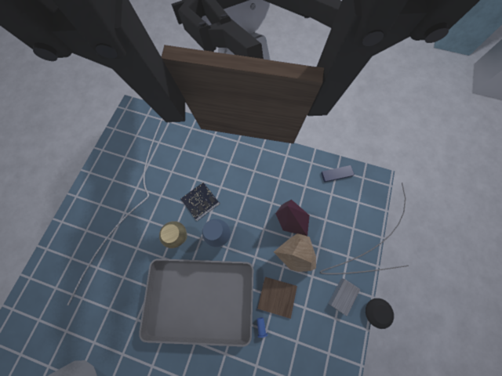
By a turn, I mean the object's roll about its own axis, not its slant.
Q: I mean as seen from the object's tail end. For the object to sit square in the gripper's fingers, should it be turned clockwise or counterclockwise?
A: counterclockwise
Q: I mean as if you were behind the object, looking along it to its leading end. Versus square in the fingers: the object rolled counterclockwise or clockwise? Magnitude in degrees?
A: clockwise, 12°
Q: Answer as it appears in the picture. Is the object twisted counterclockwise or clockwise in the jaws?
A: clockwise
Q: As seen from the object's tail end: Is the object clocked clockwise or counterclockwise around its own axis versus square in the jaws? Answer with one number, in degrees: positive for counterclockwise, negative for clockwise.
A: -12
